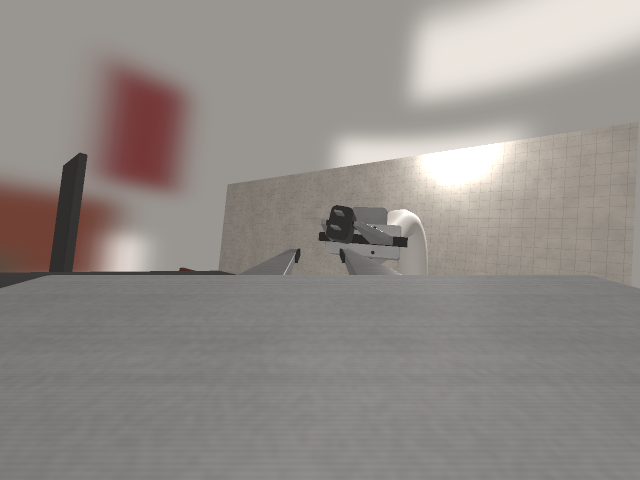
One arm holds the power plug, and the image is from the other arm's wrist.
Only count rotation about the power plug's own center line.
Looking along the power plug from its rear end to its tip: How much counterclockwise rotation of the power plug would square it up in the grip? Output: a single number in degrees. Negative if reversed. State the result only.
-7
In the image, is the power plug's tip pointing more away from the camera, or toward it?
Toward
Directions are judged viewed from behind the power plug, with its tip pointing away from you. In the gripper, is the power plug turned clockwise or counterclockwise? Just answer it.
Counterclockwise
